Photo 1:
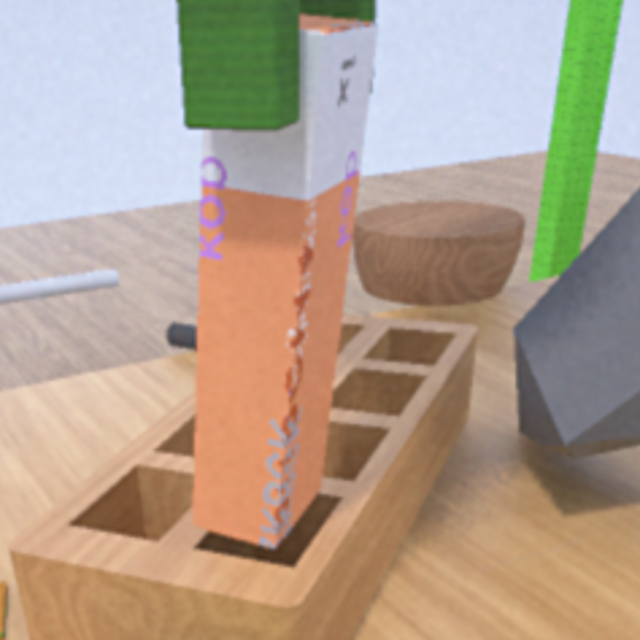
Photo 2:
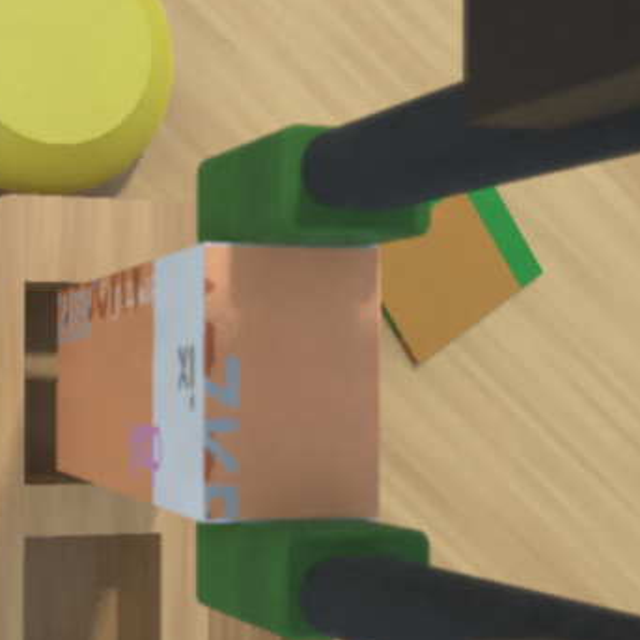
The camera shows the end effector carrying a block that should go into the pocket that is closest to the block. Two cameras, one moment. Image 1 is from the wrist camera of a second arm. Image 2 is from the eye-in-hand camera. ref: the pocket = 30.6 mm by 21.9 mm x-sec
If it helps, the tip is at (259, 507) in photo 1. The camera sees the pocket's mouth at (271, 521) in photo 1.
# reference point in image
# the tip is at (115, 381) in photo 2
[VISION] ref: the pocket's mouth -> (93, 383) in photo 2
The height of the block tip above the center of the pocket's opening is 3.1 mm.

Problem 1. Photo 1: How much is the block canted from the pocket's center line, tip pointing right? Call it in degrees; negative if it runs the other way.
-6
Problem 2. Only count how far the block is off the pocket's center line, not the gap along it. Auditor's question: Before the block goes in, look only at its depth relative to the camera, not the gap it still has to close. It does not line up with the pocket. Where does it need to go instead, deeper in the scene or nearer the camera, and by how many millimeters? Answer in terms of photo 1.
Nearer the camera, 0.7 mm
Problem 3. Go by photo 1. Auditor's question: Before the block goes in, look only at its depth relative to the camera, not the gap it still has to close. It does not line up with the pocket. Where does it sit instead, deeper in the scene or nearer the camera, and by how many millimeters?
Deeper in the scene, 0.7 mm
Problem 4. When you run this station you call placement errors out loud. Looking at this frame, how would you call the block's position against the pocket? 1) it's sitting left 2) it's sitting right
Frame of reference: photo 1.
1
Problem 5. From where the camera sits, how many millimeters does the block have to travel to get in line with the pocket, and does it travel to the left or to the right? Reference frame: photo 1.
2.4 mm, to the right
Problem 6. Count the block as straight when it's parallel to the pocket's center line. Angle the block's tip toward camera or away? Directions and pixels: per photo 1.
toward
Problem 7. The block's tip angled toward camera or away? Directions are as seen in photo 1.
away
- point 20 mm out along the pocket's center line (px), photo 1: (268, 432)
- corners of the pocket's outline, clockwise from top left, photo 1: (251, 482), (343, 497), (294, 568), (192, 548)
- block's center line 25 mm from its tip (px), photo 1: (268, 393)
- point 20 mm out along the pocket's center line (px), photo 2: (135, 383)
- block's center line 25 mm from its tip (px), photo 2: (153, 381)
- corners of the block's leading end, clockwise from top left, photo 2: (57, 292), (172, 294), (172, 468), (56, 469)
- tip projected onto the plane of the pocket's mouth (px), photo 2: (108, 381)
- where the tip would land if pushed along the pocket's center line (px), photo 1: (259, 520)
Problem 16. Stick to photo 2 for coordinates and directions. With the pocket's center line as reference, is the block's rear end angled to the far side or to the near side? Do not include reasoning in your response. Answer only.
near side
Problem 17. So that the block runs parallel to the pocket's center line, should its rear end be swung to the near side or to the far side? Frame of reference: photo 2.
far side
